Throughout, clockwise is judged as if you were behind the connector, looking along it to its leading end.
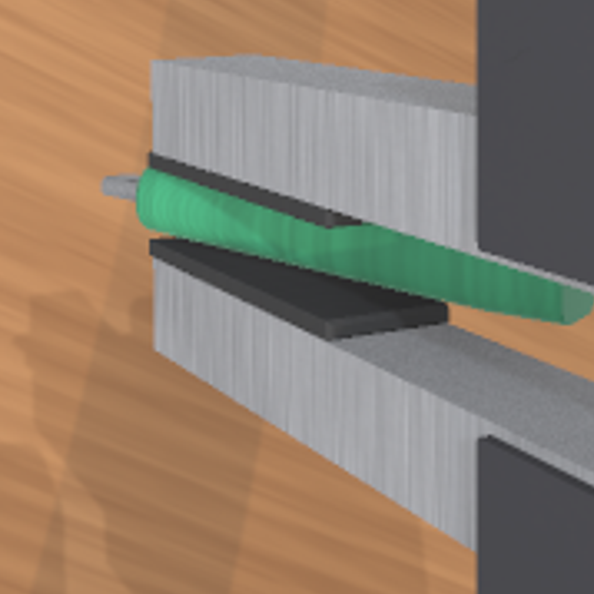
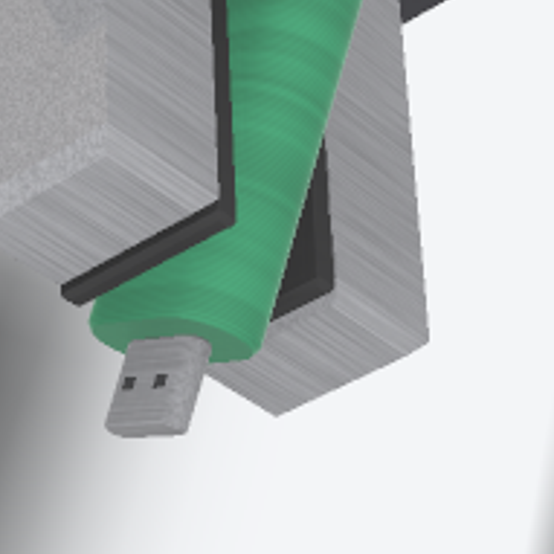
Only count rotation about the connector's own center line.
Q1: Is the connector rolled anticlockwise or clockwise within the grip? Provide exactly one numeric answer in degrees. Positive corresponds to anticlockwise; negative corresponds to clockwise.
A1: -6
